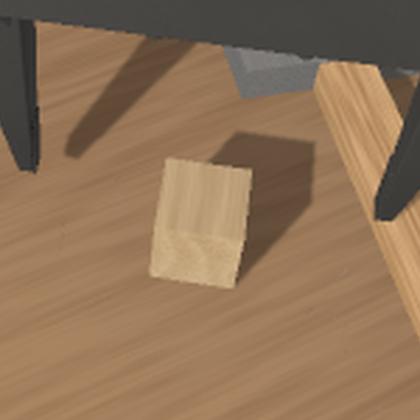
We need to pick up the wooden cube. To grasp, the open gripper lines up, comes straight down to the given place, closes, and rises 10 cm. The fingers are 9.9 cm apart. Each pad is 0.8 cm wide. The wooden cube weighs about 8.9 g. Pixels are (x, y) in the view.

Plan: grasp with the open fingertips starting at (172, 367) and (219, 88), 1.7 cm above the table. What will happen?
It's held firmly, and lifts cleanly.
